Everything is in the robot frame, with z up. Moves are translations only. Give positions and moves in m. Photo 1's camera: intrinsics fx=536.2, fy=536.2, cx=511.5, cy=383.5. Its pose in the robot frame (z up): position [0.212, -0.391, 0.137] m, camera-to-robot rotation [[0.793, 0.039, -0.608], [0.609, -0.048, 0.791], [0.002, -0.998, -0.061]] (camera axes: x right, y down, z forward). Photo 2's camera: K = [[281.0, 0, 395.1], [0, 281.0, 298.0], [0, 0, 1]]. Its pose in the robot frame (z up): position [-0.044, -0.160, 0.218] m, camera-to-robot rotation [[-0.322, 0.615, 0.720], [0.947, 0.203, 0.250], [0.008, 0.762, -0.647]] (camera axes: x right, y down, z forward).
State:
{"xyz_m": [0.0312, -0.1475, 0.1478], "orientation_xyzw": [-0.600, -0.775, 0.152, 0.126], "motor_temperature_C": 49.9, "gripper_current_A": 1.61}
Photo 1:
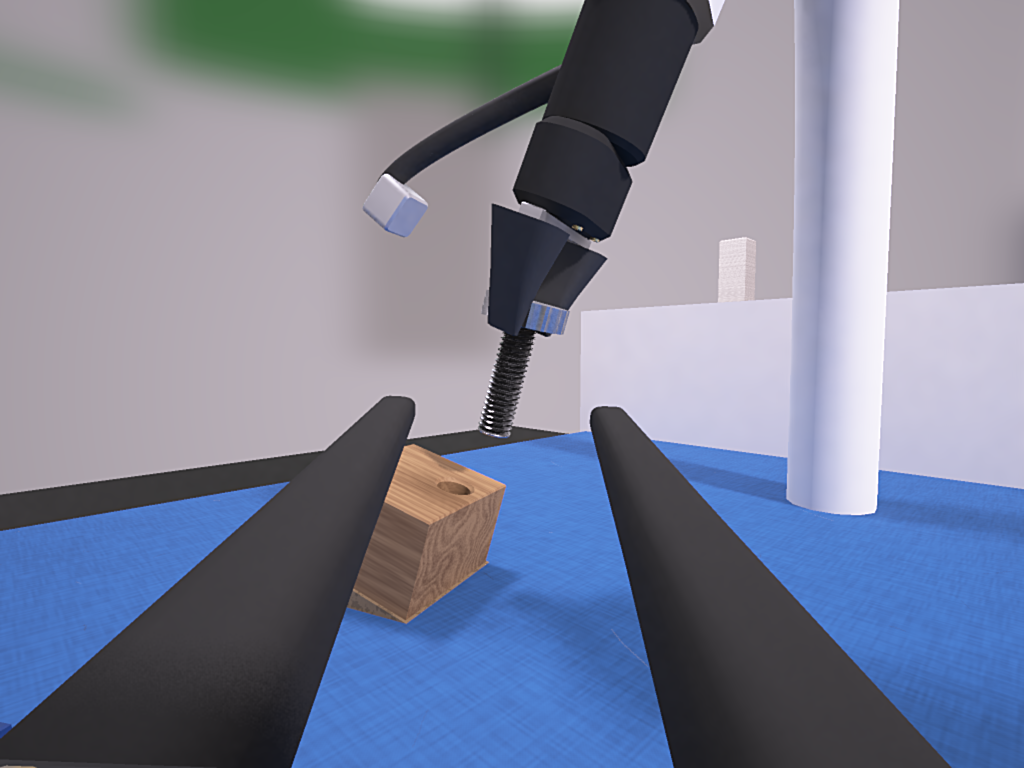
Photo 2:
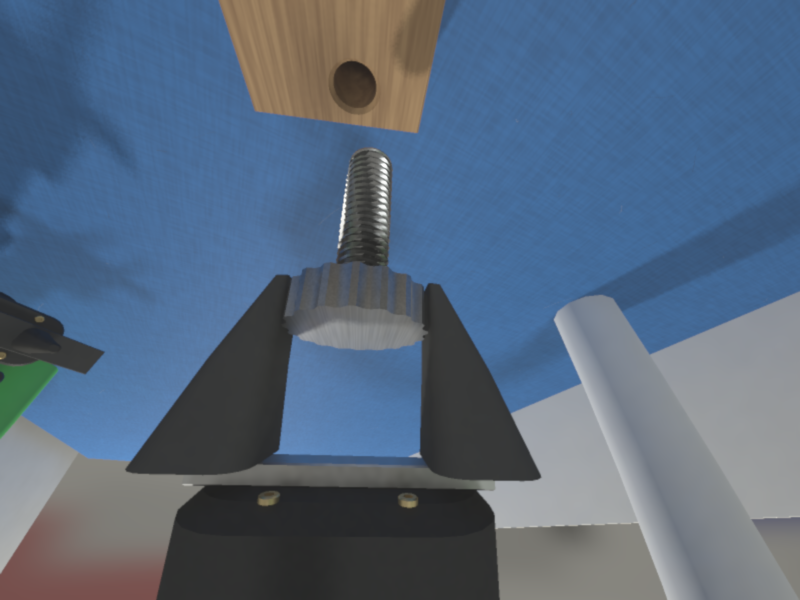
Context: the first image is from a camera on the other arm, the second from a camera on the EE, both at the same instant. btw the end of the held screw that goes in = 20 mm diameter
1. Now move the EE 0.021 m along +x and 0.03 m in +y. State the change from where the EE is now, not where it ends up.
[0.0210, 0.0300, 0.0000]
